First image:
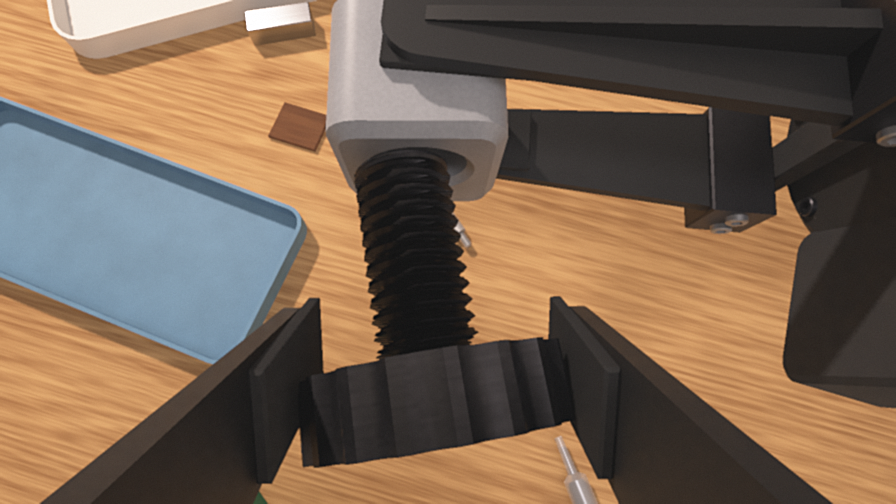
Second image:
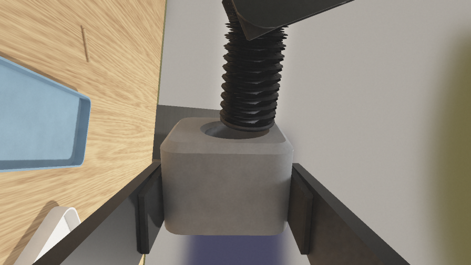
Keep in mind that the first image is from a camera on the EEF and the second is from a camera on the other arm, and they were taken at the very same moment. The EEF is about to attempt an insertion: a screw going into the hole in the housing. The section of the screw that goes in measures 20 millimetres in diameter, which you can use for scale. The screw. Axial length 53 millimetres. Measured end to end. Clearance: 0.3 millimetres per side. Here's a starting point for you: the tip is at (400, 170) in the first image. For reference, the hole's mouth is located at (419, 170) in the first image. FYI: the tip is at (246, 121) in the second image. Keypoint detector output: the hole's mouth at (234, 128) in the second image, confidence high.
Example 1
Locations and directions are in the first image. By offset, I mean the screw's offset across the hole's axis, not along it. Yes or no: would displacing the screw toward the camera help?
No
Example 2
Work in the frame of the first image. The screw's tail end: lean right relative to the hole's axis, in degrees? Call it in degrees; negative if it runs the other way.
9
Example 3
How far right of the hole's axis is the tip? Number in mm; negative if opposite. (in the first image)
-3.9
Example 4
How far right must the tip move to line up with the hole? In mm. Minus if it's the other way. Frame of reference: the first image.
3.9
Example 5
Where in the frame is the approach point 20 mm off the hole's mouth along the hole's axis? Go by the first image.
(419, 261)
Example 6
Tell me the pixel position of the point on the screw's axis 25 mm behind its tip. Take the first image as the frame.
(418, 287)
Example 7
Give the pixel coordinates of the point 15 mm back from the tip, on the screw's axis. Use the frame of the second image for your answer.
(251, 79)
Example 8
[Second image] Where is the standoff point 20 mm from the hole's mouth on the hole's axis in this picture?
(236, 68)
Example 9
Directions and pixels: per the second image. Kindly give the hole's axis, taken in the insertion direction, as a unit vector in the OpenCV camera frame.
[-0.02, 0.96, 0.28]
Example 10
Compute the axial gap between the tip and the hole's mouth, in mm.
1.8 mm
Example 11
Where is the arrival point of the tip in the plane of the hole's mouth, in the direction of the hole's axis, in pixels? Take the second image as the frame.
(246, 125)
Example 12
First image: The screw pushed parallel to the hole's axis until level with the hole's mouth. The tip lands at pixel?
(401, 162)
